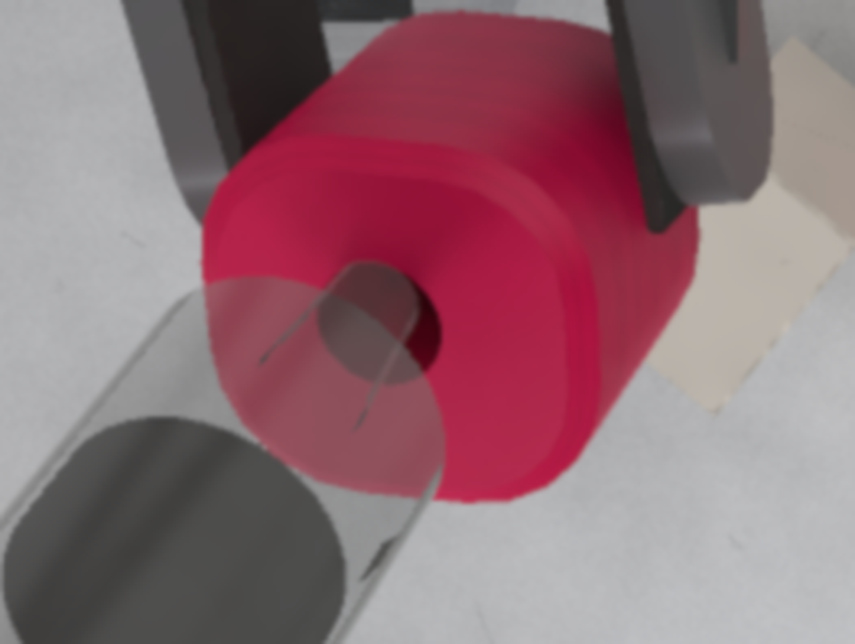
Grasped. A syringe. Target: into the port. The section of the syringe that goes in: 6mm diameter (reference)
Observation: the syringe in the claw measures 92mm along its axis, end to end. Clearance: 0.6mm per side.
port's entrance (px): [379, 324]
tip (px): [376, 299]
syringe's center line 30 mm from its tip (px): [170, 591]
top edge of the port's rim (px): [371, 263]
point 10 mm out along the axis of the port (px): [317, 396]
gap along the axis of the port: 0.4 mm
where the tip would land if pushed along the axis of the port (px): [378, 296]

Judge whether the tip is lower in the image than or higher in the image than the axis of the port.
higher

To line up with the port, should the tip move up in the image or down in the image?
down

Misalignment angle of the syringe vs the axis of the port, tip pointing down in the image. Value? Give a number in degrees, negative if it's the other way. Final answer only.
-6

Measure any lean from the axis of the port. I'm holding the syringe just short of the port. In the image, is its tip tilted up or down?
Up
